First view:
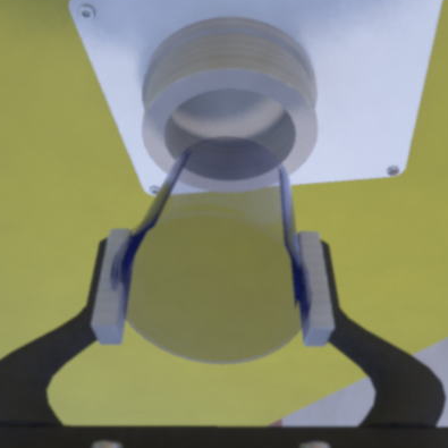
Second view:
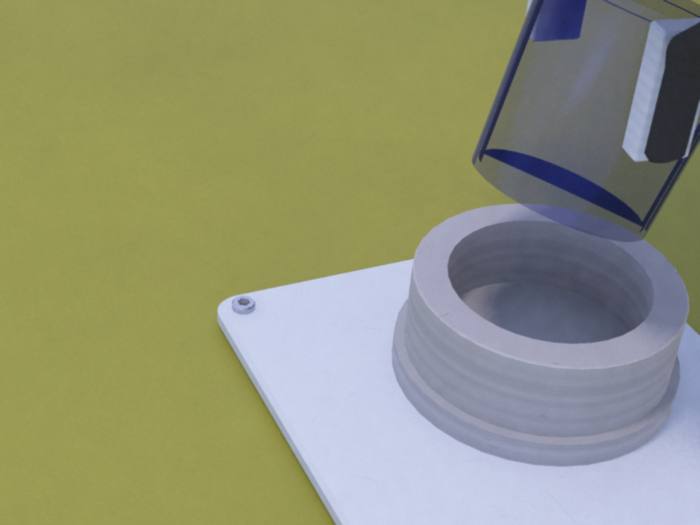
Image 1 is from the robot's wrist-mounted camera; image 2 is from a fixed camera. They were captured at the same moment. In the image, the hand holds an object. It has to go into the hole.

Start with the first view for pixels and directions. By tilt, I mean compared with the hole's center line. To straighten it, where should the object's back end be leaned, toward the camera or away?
It should be leaned away from the camera.
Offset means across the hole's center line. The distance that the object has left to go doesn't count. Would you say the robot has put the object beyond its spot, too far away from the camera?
Yes
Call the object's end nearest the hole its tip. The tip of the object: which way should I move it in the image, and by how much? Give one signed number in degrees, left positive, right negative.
6°
